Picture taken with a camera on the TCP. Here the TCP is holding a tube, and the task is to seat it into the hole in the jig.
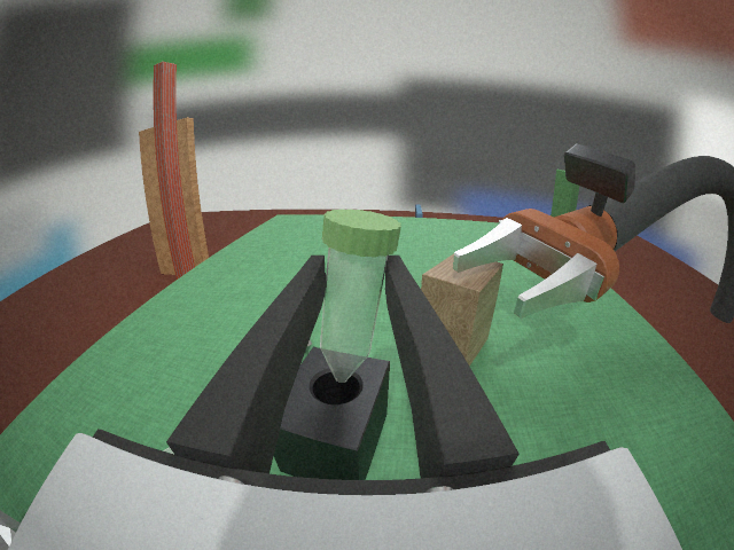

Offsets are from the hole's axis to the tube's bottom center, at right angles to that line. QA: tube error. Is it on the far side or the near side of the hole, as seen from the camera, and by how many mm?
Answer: Near side, 3.1 mm
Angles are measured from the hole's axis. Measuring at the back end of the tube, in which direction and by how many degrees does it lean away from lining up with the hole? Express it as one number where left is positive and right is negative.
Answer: -8°
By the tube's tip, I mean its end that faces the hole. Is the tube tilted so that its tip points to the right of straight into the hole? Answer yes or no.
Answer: no
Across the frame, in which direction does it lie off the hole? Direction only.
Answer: right
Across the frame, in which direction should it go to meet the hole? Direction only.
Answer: left
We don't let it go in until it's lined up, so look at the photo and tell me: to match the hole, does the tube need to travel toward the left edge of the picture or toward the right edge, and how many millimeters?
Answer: Toward the left edge, 3.4 mm
